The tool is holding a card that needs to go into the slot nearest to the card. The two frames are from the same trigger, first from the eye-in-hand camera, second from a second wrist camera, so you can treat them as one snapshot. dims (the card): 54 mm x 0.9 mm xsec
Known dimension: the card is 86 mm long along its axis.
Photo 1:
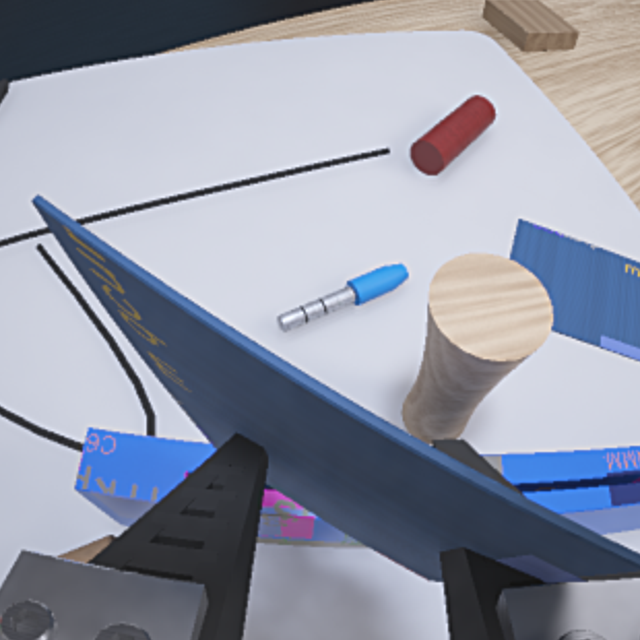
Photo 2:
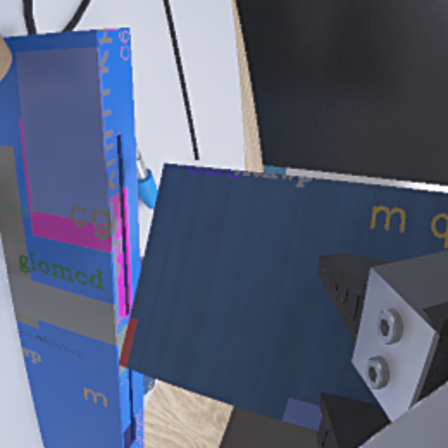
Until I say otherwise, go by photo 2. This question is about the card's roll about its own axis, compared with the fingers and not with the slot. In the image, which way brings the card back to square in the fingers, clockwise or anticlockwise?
anticlockwise

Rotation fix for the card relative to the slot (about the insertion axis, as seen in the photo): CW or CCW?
CCW

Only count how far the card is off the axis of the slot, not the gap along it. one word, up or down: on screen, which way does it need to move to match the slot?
up

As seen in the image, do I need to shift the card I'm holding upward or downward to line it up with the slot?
upward

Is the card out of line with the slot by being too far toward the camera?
Yes

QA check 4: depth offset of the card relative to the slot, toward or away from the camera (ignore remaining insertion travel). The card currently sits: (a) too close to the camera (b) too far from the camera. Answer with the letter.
a

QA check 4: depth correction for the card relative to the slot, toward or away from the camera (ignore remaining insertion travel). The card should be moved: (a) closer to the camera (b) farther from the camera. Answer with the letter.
b

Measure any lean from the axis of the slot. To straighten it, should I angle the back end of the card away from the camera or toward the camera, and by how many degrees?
Away from the camera, 7 degrees
